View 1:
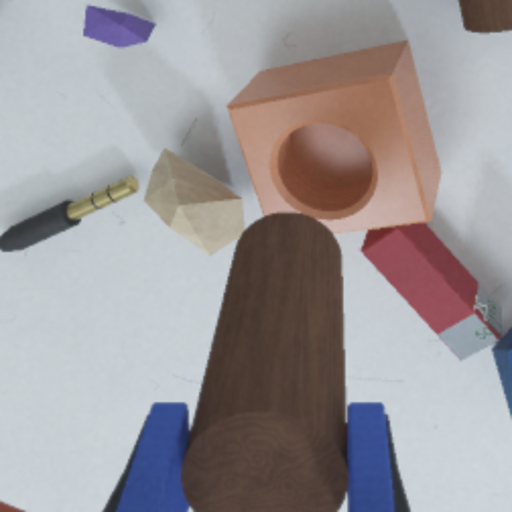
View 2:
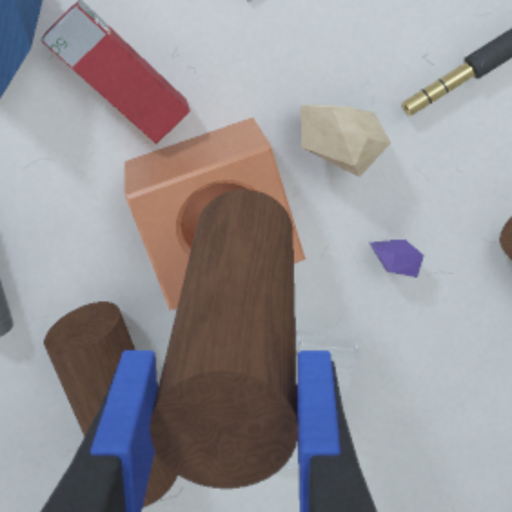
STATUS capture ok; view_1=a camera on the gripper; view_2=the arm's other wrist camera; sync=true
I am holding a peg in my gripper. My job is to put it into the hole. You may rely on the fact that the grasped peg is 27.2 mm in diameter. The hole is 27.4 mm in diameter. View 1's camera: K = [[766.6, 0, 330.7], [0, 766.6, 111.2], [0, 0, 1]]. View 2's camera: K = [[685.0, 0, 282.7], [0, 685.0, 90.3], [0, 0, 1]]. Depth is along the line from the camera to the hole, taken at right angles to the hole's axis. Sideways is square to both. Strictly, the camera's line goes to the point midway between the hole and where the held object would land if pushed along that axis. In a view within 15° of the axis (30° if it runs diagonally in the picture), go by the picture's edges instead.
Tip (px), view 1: x=288, y=261
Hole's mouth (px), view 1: x=322, y=170
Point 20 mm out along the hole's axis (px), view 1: x=304, y=205
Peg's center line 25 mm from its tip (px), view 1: x=281, y=318
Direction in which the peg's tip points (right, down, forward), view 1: [0.00, -0.32, 0.95]
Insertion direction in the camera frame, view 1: [0.22, -0.37, 0.90]
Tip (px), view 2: x=244, y=232
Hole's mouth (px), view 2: x=224, y=224
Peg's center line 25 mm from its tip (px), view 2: x=239, y=285
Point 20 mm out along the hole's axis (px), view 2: x=233, y=253
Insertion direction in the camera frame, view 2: [-0.22, -0.25, 0.94]
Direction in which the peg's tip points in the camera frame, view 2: [0.00, -0.32, 0.95]
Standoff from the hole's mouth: 29.2 mm
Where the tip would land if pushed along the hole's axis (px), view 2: x=229, y=192
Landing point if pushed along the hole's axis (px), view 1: x=316, y=205
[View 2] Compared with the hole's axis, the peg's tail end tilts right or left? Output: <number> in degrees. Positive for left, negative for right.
13
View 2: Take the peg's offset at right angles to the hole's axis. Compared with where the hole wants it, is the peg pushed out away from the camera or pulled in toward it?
Pulled in
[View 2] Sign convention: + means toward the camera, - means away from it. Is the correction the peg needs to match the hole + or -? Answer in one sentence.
The correction is -.
